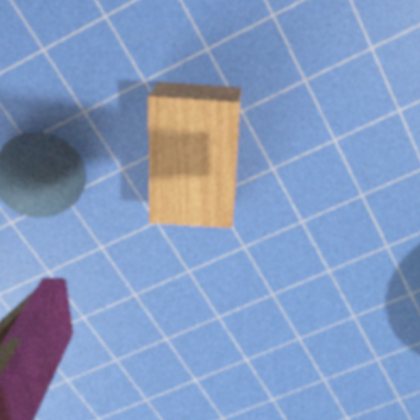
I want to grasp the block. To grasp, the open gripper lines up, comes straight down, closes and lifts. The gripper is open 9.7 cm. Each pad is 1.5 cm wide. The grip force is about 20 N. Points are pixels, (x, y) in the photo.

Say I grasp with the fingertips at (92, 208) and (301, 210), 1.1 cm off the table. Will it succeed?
Yes.
